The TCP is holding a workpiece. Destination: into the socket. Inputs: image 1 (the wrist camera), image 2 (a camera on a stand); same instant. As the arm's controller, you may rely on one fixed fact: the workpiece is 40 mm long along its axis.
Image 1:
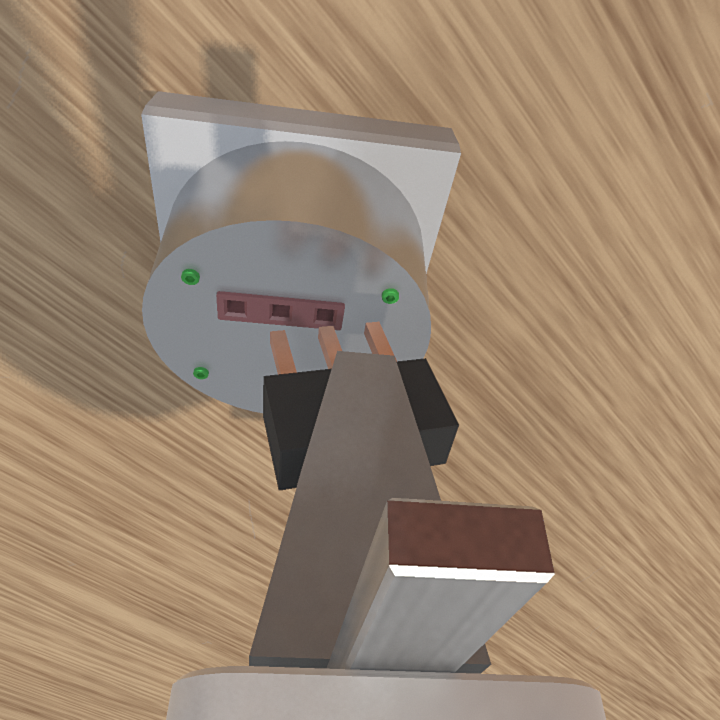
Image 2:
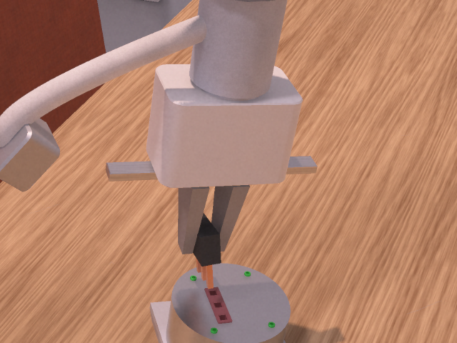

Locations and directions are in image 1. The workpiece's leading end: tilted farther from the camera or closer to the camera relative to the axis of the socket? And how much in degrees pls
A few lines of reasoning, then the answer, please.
Leading end at x=325, y=331
10 mm back along its center line: x=335, y=359
If it were straight, that would be at x=323, y=363
The difference has a component of 3.2 px closer to the camera
At about 2.7 px/mm, that's 3.2 / 2.7 = 1.2 mm
Its rear end leans asin(1.2 / 10) = 7° that way, so its leading end points farther from the camera
Answer: Farther, 7°
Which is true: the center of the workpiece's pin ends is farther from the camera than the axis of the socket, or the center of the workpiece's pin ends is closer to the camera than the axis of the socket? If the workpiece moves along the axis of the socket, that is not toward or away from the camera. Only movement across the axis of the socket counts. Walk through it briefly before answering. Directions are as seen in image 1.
Image 1: leading end at x=325, y=331, socket at x=280, y=312
Image 2: leading end at x=204, y=279, socket at x=218, y=304
Let g be the gap along the axis, d the offset away from image 1's camera, and s the offset to the right in image 1
s ≈ 11.8 mm
In image 1 it looks 3.3 mm out along the axis: 0.72 g + 0.69 d - 0.03 s = 3.3
In image 2 it looks -11.8 mm across the axis (right is positive): 0.91 d - 0.4 s = -11.8
Solving: g = 12.5 mm, d = -7.8 mm
Answer: Closer
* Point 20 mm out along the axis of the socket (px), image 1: x=274, y=370
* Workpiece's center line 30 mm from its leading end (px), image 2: x=202, y=237
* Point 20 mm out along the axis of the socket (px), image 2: x=222, y=281
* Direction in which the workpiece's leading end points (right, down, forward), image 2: [0.04, 0.93, 0.35]
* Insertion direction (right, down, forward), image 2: [-0.15, 0.83, 0.53]
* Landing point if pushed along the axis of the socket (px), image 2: x=202, y=293
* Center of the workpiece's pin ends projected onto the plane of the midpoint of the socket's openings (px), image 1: x=327, y=296
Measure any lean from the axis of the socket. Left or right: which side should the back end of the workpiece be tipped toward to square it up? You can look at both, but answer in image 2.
Right
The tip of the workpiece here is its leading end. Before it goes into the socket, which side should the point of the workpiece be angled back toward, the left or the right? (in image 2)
It should be angled back toward the left.
